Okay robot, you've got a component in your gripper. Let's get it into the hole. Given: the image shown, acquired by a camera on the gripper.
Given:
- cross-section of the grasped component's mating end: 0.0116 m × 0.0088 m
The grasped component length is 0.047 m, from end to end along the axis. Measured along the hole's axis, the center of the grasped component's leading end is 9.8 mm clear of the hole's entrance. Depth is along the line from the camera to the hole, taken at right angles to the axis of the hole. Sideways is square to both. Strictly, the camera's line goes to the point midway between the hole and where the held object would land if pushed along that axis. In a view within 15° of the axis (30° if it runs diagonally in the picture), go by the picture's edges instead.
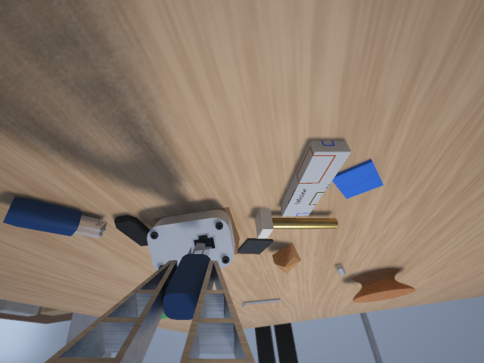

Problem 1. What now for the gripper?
Turn the component 9° anticlockwise, as seen from its tail end. Then slide it straight in.
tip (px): (201, 251)
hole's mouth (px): (204, 244)
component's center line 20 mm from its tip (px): (194, 270)
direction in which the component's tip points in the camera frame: [0.02, -0.20, 0.98]
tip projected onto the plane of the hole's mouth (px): (204, 244)
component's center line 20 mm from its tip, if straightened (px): (194, 270)
